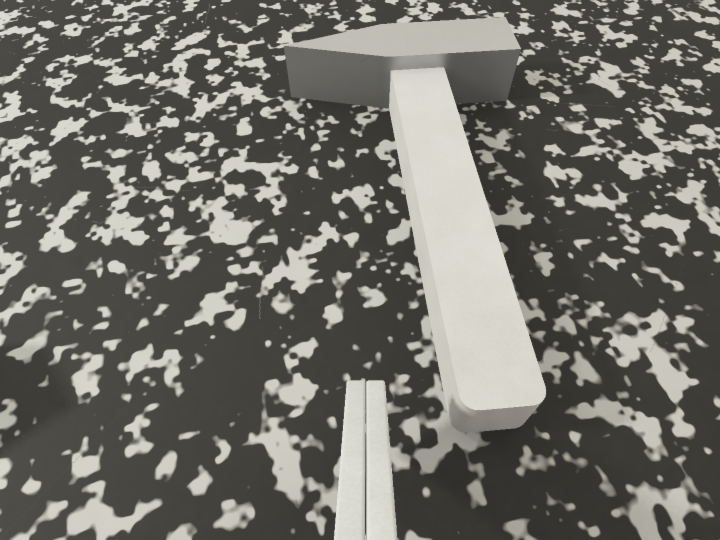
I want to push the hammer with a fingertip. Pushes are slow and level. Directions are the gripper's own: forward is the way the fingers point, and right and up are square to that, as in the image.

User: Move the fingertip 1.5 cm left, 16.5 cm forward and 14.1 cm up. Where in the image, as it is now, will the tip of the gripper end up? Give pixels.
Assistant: [337, 16]

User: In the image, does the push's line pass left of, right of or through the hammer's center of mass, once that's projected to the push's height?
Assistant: Left of it

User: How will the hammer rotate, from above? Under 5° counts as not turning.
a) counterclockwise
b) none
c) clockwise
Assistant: c

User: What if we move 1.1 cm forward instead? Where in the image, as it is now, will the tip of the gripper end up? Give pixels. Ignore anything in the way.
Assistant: [365, 394]
